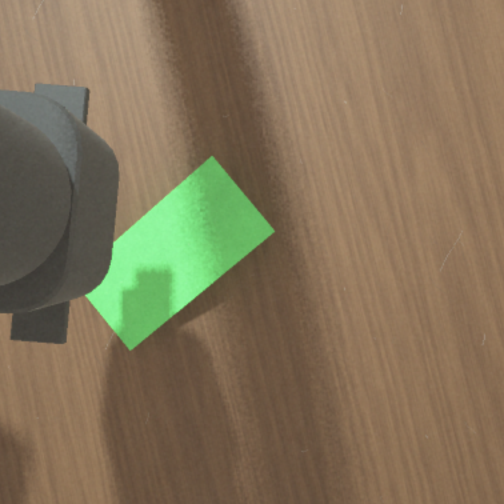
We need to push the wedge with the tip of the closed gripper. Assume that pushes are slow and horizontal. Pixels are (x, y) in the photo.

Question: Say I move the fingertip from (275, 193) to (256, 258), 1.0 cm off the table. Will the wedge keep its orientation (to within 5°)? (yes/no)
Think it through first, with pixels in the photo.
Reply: In the photo, it goes mostly down.
The center of mass is at (190, 240).
The push's line passes right of the center of mass.
Pushing down, right of the center of mass, turns it clockwise.
Answer: no
